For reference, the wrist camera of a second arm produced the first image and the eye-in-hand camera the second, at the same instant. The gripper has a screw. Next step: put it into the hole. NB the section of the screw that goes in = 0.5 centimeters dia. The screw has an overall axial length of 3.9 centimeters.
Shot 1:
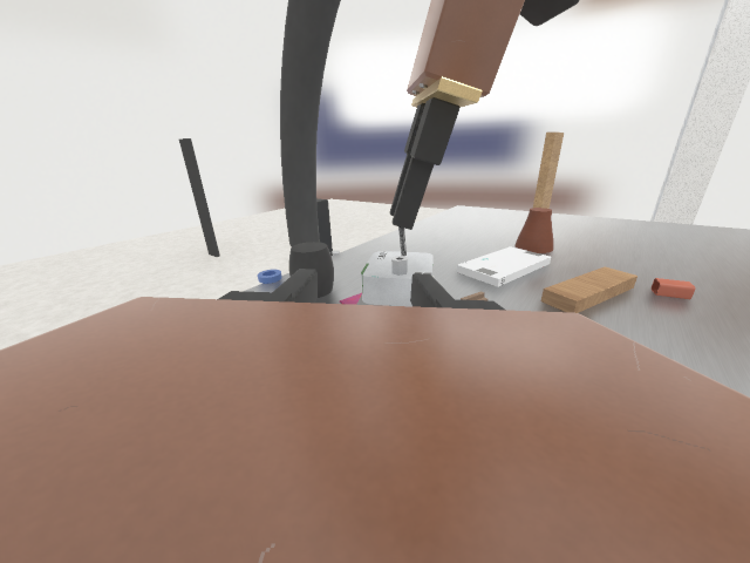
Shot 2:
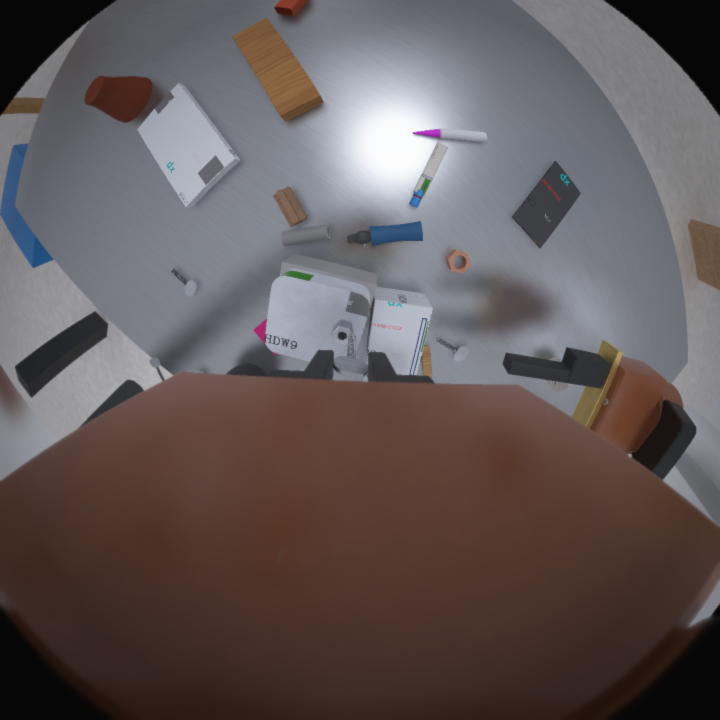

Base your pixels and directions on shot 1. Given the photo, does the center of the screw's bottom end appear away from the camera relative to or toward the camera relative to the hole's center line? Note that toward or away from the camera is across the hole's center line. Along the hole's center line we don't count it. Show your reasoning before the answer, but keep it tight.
Shot 1: tip at [404, 255], hole at [399, 258]
Shot 2: tip at [351, 336], hole at [342, 336]
Let g be the gap along the axis, d the offset away from shot 1's camera, and s the offset to the right in shot 1
s ≈ 3.6 mm
In shot 1 it looks 2.5 mm out along the axis: 0.94 g + 0.33 d = 2.5
In shot 2 it looks 6.1 mm across the axis (right is positive): -1.0 d - 0.09 s = 6.1
Solving: g = 4.9 mm, d = -6.4 mm
Answer: Toward
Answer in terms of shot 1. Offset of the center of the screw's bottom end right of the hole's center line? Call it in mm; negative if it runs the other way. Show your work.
Tip at [404, 255], hole at [399, 258]
Gap along the axis ≈ 5.0 mm
Pushed straight in, it lands at [403, 260]
Its miss has a component of 4.3 px right
Scale that way ≈ 1.19 px/mm
Offset = 4.3 / 1.19 = 3.6 mm
Answer: 3.6
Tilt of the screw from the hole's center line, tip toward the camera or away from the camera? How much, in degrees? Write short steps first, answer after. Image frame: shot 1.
If it were straight, the screw would be seen about 71° from end-on
It's seen about 68° from end-on
Its tail end leans 71 - 68 = 3° toward the camera, so its tip points away from the camera
Answer: Away, 3 degrees
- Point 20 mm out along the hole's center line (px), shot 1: [399, 235]
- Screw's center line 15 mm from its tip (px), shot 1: [402, 238]
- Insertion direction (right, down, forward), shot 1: [0.03, 0.92, 0.40]
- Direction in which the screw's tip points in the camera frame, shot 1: [0.13, 0.89, 0.44]
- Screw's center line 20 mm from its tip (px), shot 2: [351, 353]
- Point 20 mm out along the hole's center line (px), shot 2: [338, 350]
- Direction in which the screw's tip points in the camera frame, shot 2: [0.00, -0.59, 0.81]
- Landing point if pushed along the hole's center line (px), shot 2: [352, 333]
